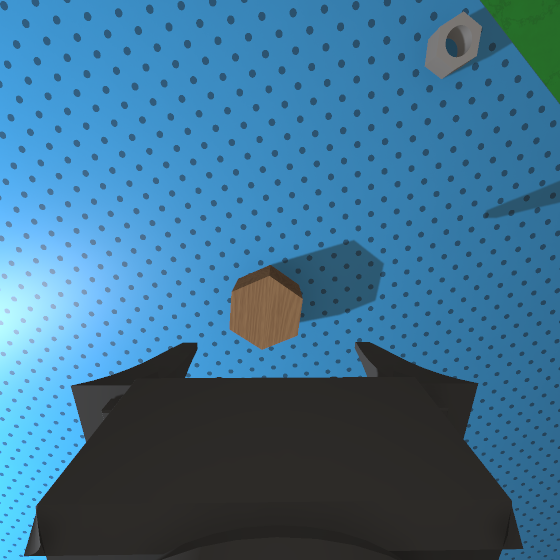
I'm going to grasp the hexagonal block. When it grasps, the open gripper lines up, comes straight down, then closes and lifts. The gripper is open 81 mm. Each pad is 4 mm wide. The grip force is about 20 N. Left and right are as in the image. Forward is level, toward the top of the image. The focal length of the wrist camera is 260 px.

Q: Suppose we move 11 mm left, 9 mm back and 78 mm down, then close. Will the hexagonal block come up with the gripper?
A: Yes
